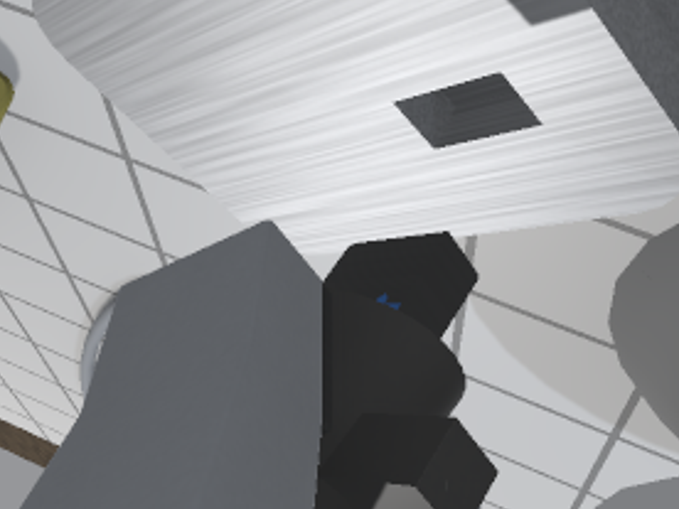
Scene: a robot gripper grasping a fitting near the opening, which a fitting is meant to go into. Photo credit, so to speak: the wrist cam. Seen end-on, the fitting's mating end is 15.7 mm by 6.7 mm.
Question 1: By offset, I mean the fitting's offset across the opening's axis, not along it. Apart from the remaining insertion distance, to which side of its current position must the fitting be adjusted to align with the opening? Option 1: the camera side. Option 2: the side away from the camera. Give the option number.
2
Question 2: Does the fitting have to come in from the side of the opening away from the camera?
No
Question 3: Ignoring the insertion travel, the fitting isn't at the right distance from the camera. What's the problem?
It's too close to the camera.
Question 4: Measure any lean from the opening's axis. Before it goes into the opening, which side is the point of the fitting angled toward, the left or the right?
It's angled toward the right.
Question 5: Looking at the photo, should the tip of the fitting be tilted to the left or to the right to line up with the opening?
To the left.
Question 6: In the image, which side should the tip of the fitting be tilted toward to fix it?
Left
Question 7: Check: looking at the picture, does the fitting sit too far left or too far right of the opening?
Too far right
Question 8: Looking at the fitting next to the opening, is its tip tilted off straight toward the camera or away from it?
Its tip is tilted off away from the camera.
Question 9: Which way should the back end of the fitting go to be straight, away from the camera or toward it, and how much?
Away from the camera, 5 degrees.
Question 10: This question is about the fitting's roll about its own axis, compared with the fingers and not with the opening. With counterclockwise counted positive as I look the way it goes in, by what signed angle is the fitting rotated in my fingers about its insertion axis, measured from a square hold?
10°
